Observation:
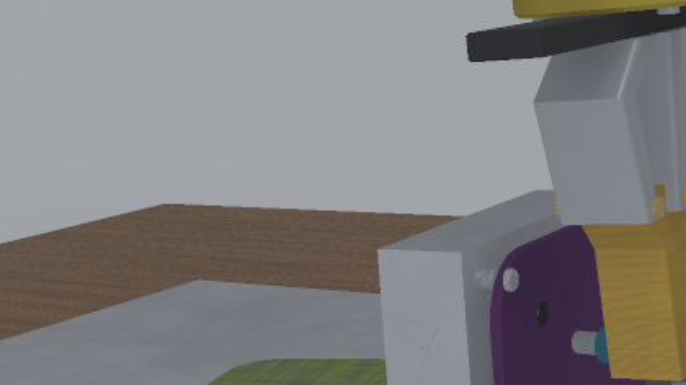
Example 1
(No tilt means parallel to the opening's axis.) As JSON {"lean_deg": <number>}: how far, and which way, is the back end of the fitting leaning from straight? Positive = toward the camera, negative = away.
{"lean_deg": 10}
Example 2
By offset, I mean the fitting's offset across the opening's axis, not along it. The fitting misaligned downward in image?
Yes
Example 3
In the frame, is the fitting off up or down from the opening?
down
